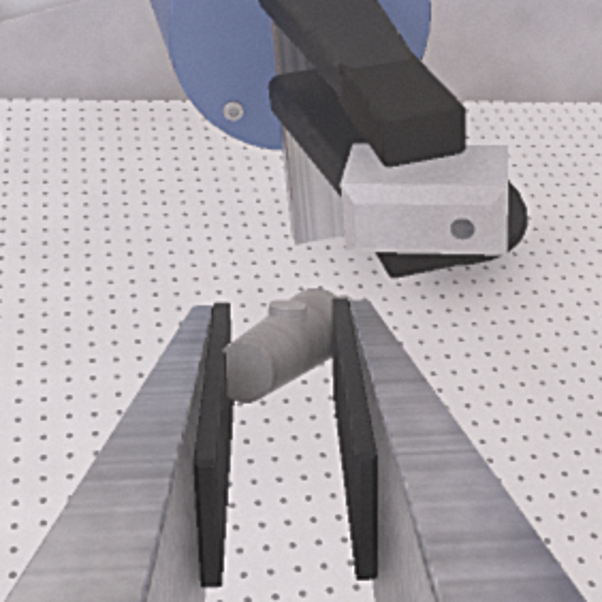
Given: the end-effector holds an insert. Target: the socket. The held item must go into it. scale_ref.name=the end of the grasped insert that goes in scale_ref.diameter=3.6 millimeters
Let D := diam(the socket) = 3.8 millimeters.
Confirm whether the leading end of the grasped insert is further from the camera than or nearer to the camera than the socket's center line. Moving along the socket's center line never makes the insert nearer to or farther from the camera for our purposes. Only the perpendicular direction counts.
Further
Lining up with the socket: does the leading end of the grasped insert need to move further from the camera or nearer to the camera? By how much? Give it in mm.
8 mm nearer
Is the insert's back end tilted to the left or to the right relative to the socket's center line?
Left
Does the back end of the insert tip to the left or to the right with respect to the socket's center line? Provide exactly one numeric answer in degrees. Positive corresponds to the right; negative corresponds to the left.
-13
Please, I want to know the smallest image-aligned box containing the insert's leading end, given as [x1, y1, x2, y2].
[332, 294, 356, 318]
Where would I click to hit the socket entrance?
[462, 229]
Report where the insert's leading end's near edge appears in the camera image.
[347, 294]
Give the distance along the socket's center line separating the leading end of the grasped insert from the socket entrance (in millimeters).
14
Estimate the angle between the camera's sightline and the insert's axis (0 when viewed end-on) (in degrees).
22
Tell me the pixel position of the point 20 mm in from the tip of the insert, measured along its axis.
[295, 338]
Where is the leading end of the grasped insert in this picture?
[344, 306]
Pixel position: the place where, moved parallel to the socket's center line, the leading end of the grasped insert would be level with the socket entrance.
[357, 254]
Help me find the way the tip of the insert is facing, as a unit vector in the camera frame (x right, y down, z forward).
[0.33, -0.11, 0.94]
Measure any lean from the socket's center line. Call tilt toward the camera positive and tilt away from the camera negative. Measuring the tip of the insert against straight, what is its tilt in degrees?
-21°
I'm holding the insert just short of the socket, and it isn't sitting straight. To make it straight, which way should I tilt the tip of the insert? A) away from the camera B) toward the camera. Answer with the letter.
B
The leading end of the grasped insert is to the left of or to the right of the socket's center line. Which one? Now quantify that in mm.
15 mm left
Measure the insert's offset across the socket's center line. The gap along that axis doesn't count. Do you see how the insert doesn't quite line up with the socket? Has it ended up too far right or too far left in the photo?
It's ended up too far left.
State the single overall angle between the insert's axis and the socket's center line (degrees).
25
